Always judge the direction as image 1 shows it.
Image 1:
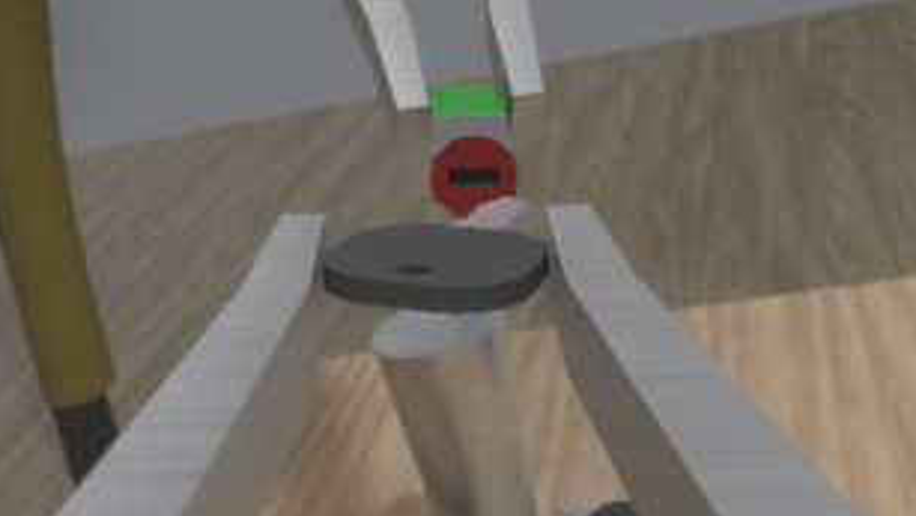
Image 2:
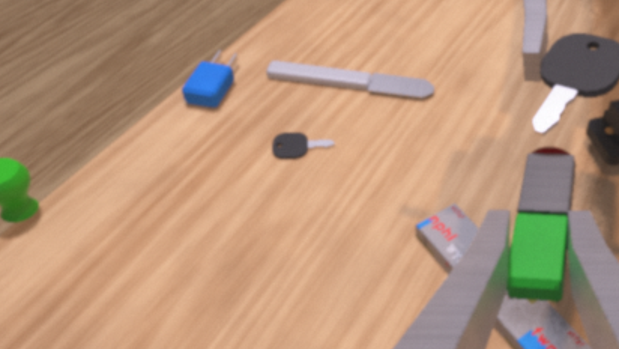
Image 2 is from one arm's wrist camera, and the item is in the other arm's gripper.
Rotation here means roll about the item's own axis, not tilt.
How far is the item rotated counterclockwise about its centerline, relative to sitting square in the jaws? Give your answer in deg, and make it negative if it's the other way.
-2.0
